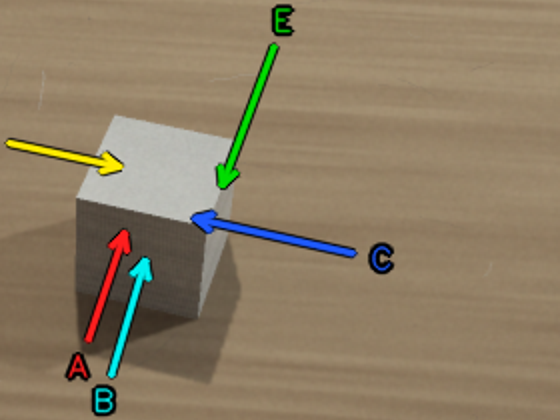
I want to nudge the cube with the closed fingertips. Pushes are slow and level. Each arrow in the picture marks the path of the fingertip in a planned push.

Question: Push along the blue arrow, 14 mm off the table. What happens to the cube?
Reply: It slides along with almost no turn.
